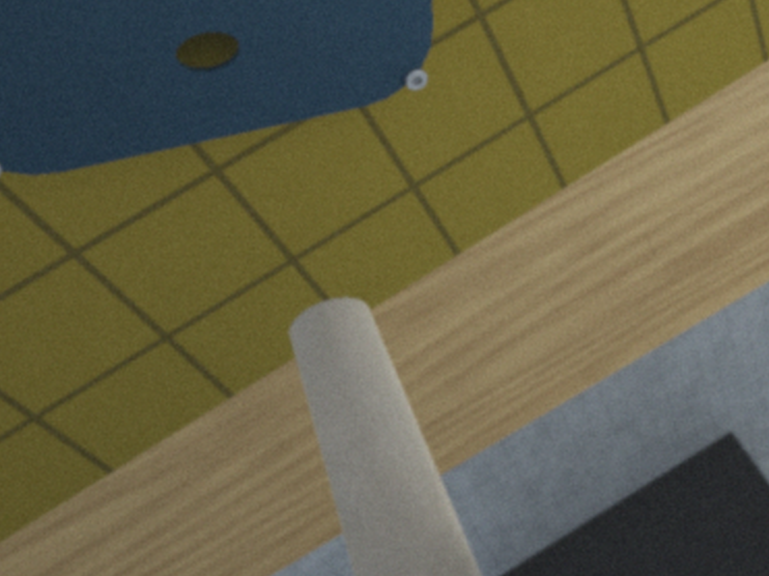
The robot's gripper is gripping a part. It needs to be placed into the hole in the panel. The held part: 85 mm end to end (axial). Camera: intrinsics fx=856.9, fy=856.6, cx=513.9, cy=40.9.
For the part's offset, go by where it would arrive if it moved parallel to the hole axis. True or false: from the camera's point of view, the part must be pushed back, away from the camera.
False
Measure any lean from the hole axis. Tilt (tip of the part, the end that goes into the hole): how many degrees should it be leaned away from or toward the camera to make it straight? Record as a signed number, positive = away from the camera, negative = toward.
-9°
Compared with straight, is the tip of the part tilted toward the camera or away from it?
The tip is tilted 9° away from the camera.
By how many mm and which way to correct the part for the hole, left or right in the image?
8.0 mm left
